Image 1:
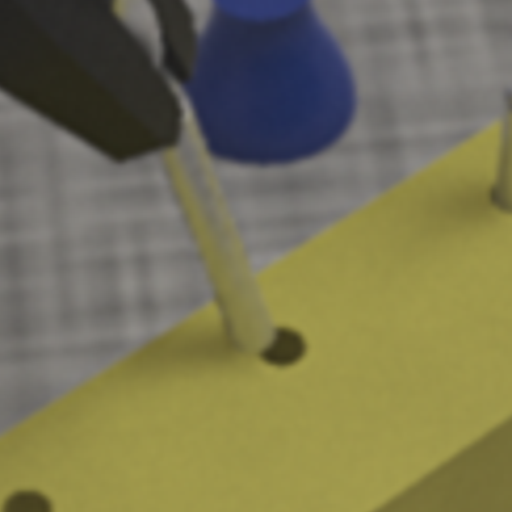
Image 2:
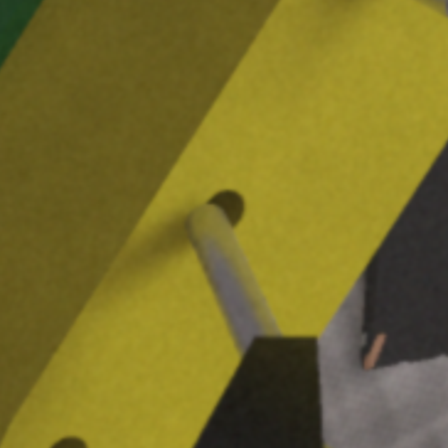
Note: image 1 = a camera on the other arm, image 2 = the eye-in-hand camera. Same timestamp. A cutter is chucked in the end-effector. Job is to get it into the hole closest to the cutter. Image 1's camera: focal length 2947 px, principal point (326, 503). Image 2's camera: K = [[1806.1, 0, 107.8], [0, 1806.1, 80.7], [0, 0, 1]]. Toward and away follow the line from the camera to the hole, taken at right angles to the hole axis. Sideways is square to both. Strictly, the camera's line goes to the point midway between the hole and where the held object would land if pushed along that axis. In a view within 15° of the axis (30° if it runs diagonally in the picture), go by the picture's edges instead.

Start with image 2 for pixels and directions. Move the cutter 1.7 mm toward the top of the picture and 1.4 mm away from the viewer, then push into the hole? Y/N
No. Tilt the cutter's back end 12° toward the top of the picture and 9° away from the viewer, pivoting on its leading end. Then make that move, and guide it straight in.
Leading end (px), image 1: (254, 338)
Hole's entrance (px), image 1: (281, 345)
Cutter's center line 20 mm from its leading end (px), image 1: (191, 177)
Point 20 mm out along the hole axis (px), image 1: (286, 186)
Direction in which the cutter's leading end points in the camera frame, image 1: [0.23, 0.58, 0.78]
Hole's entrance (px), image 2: (224, 212)
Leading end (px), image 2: (205, 221)
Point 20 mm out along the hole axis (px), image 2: (341, 311)
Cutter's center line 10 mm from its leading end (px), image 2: (230, 277)
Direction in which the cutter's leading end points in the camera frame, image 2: [-0.16, -0.40, 0.90]
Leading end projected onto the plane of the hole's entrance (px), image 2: (202, 218)
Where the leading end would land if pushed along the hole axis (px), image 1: (254, 342)

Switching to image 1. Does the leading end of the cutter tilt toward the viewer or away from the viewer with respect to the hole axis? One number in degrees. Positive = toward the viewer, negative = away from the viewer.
1

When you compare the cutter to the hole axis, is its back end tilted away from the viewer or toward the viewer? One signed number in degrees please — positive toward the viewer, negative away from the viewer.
-1
